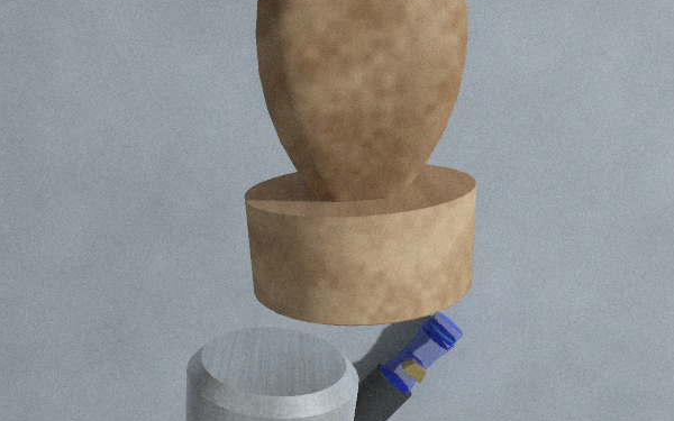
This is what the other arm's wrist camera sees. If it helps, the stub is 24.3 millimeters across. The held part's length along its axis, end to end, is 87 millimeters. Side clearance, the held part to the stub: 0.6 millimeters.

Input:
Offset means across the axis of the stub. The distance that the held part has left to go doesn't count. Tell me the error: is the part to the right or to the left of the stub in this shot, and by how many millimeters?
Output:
To the right, 10.6 millimeters

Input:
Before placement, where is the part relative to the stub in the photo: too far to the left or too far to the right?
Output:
It's too far to the right.

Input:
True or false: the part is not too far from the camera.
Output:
False

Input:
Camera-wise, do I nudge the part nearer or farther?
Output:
nearer

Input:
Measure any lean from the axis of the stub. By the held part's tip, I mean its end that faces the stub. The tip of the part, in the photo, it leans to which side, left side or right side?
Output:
right

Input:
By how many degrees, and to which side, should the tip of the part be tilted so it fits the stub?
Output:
9° to the left

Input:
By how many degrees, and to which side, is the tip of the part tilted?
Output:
9° to the right
